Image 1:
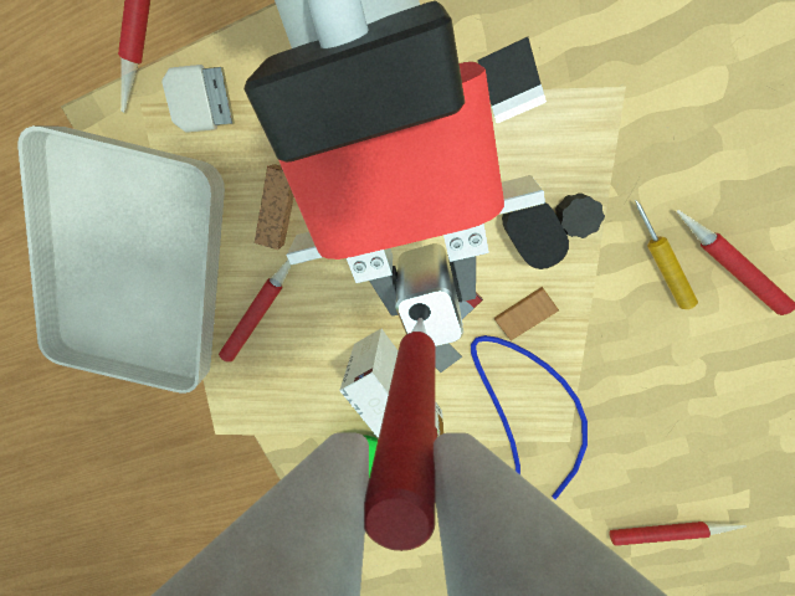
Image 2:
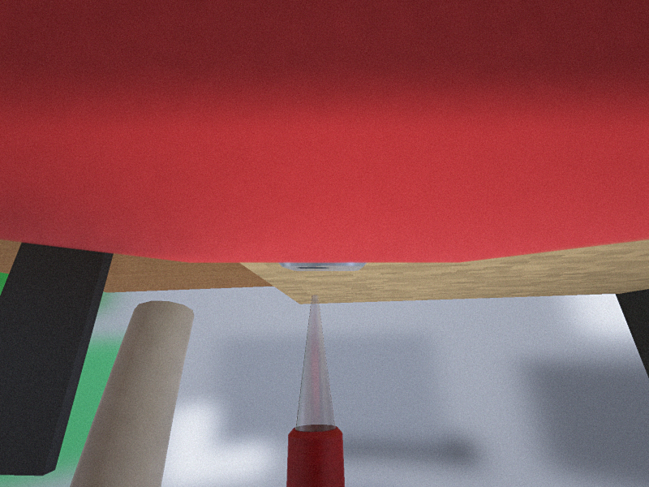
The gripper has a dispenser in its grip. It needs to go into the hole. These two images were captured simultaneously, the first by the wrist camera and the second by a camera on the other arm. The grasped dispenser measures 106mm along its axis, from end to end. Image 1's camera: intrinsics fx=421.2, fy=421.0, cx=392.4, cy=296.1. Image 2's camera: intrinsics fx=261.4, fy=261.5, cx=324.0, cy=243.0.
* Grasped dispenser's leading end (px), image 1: (420, 319)
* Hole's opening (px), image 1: (419, 312)
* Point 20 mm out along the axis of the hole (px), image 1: (420, 342)
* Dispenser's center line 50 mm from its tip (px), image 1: (414, 372)
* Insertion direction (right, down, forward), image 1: [0.03, -0.54, 0.84]
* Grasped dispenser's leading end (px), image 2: (314, 296)
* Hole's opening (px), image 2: (312, 267)
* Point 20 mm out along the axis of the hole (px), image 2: (312, 340)
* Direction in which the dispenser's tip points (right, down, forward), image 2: [-0.02, -0.89, 0.46]
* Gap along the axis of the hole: 7.9 mm
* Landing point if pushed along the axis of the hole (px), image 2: (315, 267)
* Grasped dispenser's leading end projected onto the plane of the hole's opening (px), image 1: (420, 308)
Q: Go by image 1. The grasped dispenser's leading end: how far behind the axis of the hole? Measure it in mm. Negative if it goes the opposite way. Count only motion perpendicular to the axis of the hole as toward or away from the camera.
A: -1.9
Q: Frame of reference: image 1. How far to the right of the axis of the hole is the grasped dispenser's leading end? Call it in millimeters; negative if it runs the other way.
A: 0.3
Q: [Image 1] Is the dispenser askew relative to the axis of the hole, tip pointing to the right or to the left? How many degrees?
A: Right, 3 degrees
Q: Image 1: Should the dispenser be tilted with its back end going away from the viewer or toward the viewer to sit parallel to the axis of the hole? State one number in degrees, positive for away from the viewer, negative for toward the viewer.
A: 18
